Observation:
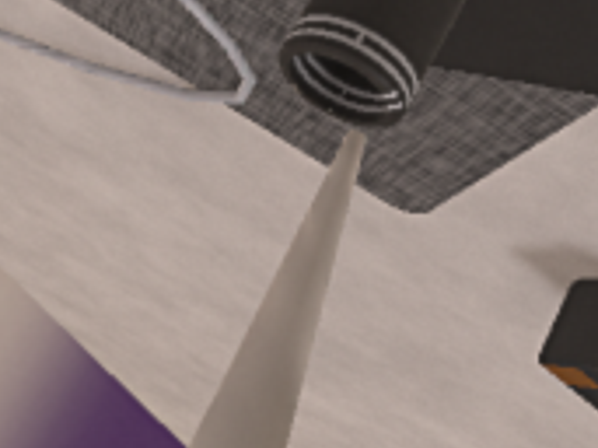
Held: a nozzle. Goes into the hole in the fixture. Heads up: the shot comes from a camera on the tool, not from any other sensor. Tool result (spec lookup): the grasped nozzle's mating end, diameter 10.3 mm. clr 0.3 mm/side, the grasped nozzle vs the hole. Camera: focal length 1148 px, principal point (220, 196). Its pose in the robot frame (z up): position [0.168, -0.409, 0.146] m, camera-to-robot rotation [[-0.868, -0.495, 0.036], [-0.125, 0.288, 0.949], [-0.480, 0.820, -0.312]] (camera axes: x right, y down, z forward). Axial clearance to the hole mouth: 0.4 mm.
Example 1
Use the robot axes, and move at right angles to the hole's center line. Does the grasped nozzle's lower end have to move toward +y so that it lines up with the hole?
no

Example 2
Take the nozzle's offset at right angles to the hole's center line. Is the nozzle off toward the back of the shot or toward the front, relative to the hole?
Toward the back

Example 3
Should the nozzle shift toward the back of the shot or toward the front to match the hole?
Toward the front

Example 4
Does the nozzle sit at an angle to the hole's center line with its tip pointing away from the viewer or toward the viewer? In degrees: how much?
away, 1°

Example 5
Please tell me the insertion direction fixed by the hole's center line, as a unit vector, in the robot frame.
[0.00, 0.00, -1.00]

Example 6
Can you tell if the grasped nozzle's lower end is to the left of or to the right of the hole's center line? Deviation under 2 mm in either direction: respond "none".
right

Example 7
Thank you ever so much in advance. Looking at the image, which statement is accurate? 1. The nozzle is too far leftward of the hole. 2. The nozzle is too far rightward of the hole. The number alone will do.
2

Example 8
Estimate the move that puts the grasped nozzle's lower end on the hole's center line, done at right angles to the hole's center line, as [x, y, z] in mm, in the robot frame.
[4.1, -6.5, 0.0]
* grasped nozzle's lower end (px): (356, 135)
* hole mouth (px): (337, 89)
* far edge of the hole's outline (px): (327, 109)
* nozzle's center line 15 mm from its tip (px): (308, 265)
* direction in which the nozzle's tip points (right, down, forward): [0.36, -0.87, 0.34]
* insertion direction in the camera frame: [0.48, -0.82, 0.31]
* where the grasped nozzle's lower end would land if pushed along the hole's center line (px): (358, 132)
